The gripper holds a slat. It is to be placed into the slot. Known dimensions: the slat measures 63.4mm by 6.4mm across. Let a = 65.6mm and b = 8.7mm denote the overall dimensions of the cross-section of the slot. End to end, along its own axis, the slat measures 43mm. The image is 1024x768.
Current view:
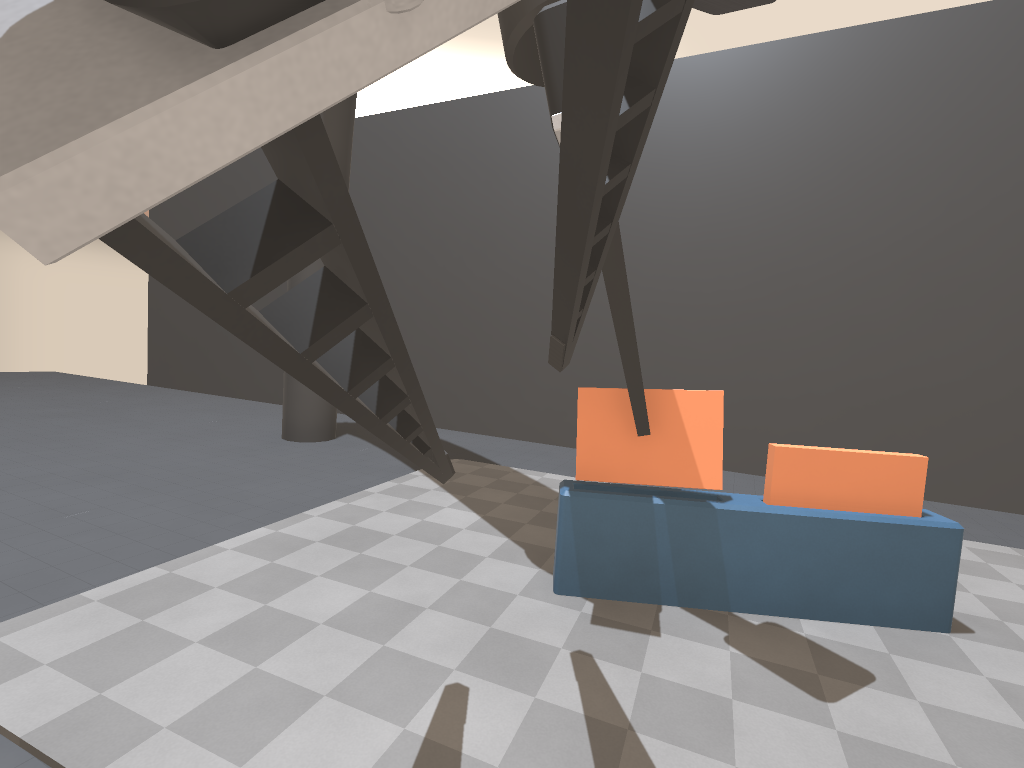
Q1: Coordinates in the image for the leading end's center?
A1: (646, 484)

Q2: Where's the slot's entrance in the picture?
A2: (646, 491)

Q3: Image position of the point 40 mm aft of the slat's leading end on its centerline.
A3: (648, 396)

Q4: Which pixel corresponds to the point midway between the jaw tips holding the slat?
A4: (643, 432)

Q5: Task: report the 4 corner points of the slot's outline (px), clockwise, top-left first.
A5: (573, 483), (717, 495), (723, 500), (574, 488)

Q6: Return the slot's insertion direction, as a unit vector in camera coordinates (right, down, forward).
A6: [-0.06, 1.00, 0.07]

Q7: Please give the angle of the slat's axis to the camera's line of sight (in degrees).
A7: 81 degrees

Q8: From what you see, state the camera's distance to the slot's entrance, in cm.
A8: 23.8 cm

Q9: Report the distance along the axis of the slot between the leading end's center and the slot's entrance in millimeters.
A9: 4 mm

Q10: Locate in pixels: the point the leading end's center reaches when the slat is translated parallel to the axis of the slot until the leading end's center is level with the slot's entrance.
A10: (645, 491)

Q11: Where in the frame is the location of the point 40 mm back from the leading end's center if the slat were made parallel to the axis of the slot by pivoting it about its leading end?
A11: (653, 396)

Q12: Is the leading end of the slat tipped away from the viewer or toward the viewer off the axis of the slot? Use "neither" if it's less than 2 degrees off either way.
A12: toward

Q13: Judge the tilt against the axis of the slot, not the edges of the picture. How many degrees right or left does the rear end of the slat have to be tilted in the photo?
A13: 3° right.

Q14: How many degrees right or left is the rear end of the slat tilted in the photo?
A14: 3° left.

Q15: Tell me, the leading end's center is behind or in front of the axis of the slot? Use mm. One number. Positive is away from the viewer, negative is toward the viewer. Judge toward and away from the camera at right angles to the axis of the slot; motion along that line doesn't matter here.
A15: 0

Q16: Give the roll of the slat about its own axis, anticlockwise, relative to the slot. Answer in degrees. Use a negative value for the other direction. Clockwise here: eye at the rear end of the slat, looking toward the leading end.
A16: -10

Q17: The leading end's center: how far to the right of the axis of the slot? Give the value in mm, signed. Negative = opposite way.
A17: 0
